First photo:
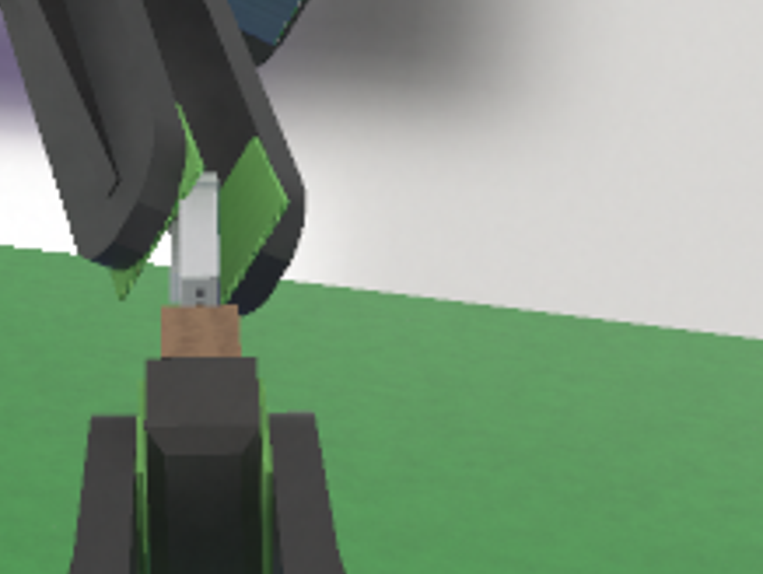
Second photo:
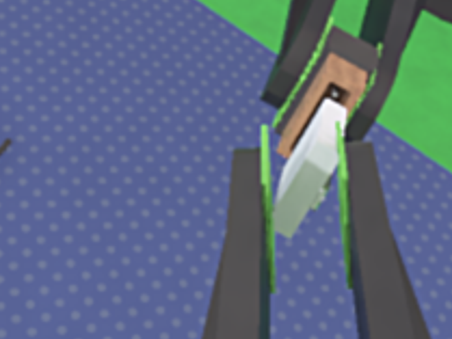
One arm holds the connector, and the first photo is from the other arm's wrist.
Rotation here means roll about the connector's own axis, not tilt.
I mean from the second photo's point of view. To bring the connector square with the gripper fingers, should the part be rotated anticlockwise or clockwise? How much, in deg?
anticlockwise, 31.7 degrees
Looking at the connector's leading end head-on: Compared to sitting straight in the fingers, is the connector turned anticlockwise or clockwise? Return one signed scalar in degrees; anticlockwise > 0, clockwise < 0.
31.7
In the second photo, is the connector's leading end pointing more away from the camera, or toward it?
away
